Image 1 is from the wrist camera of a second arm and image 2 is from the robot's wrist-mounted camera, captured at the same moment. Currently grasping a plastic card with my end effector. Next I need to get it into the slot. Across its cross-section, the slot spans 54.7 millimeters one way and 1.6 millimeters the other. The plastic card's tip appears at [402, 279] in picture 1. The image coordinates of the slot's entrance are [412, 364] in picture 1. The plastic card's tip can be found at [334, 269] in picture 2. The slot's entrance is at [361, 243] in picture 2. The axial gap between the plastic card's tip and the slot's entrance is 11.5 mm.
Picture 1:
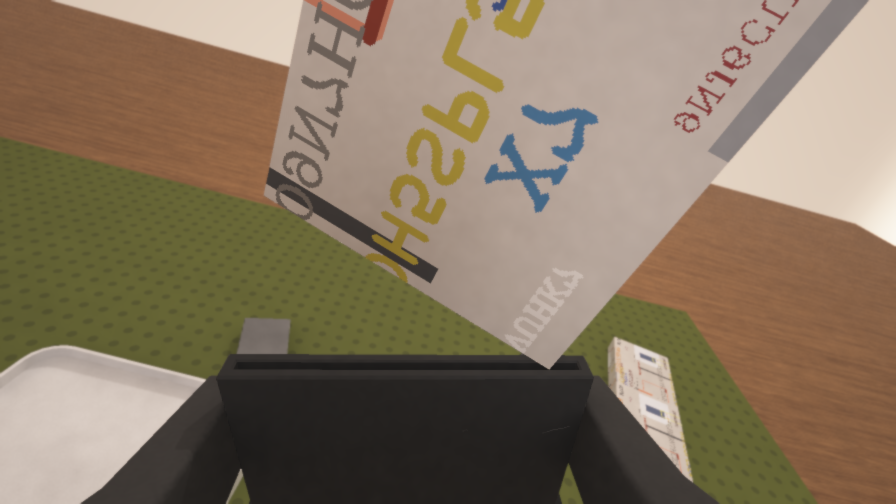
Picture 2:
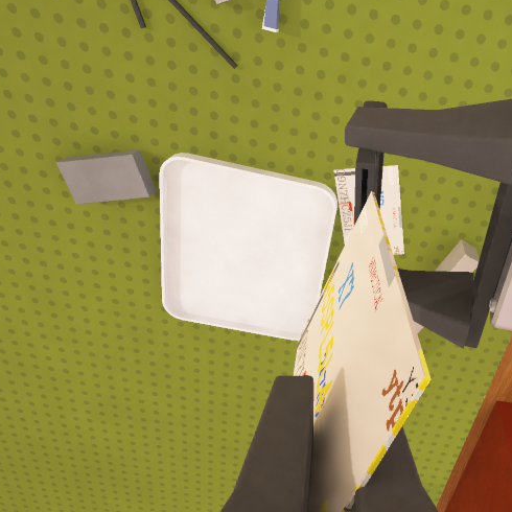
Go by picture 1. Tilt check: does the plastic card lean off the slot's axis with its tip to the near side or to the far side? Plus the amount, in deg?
Far side, 8 degrees

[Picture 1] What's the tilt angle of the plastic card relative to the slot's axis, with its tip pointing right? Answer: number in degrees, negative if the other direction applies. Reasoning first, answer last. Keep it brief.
Tip at [402, 279]
30 mm back along its center line: [484, 107]
If it were straight, that would be at [404, 81]
The difference has a component of 79.0 px right
At about 7.93 px/mm, that's 79.0 / 7.93 = 10.0 mm
Its tail end leans asin(10.0 / 30) = 19° that way, so its tip points left
=> -19

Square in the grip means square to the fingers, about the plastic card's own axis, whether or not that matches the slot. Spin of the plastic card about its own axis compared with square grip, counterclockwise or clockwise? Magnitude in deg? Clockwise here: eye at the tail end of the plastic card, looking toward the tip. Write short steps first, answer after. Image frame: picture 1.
Across its tip, its midline runs from [272, 199] to [541, 363]
Square in the fingers, that would run from [237, 229] to [539, 320]
So it's rolled about 23° clockwise
=> Clockwise, 23 degrees

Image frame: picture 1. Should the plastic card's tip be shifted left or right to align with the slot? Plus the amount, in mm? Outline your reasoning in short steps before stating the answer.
Tip at [402, 279], slot at [412, 364]
Gap along the axis ≈ 11.5 mm
Pushed straight in, it lands at [402, 334]
Its miss has a component of 10.1 px left
Scale that way ≈ 6.01 px/mm
Offset = 10.1 / 6.01 = 1.7 mm
=> Right, 1.7 mm

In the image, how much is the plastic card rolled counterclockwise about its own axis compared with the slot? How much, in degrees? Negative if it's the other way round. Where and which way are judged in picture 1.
-23

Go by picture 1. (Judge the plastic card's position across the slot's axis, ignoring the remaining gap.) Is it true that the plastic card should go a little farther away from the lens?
No

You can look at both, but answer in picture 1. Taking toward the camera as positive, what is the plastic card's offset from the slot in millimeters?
-7.3 mm

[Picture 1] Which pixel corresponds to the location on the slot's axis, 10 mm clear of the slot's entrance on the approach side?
[413, 314]

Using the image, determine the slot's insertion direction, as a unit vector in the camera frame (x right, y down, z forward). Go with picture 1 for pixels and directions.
[-0.06, 0.87, 0.49]

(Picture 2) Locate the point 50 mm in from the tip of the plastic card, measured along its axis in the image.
[332, 369]

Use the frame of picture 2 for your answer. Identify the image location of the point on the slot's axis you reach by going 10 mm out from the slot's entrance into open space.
[358, 264]

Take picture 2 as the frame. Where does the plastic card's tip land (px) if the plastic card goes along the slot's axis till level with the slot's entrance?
[339, 245]
